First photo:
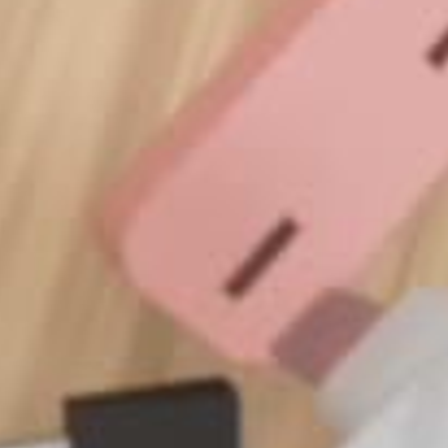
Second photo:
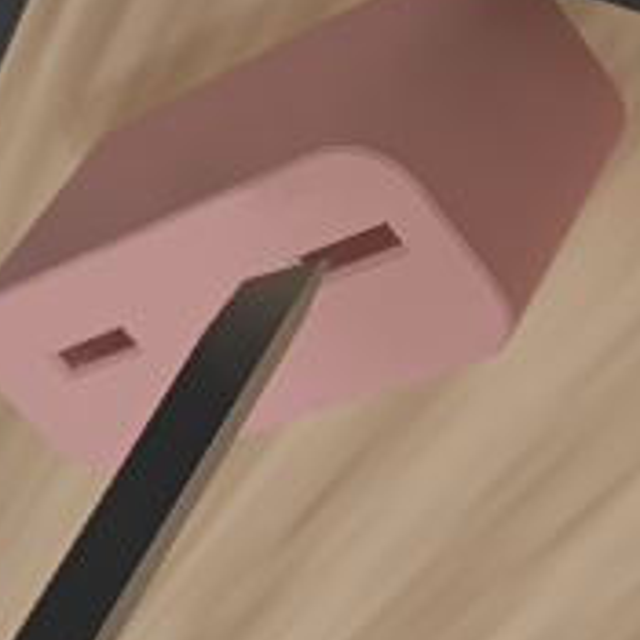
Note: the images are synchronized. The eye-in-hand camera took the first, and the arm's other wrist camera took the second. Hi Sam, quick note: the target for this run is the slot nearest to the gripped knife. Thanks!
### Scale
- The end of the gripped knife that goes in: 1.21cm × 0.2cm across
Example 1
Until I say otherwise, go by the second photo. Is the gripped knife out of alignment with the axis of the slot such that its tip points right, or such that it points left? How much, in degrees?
left, 2 degrees
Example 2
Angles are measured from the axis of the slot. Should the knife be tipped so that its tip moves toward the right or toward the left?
Its tip should move toward the right.
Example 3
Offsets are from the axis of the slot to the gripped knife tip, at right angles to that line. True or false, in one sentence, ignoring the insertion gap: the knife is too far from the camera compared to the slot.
False, it is not too far from the camera.
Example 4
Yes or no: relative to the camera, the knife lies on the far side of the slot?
No
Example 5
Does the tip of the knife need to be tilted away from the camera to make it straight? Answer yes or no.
yes
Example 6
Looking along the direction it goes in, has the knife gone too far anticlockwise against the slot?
No
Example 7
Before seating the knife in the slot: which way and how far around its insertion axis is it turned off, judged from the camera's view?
clockwise 4°
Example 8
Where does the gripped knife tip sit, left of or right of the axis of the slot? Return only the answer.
left
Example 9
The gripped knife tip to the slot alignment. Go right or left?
right
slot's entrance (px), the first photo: [263, 259]
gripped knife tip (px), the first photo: [299, 320]
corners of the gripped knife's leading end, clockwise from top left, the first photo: [325, 287], [331, 292], [271, 353], [266, 348]
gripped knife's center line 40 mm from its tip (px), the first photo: [367, 354]
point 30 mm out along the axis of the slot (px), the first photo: [311, 288]
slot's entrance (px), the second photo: [346, 255]
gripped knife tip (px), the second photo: [285, 272]
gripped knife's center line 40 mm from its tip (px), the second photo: [106, 568]
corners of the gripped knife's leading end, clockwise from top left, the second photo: [243, 279], [323, 257], [329, 264], [249, 286]
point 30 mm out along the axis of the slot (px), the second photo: [223, 446]
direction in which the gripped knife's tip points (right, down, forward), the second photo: [0.45, -0.74, 0.51]
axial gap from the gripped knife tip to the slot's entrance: 12 mm
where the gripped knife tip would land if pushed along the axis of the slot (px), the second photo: [333, 200]
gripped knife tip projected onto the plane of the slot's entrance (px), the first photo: [280, 307]
